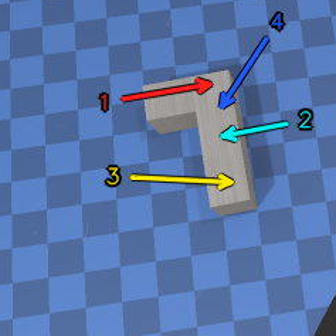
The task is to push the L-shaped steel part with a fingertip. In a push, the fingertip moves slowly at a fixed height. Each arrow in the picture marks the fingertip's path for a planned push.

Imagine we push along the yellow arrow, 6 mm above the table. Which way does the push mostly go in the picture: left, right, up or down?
right

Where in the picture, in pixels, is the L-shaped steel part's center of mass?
(211, 133)

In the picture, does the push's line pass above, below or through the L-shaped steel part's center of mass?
Below it

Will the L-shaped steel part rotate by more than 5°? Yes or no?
Yes
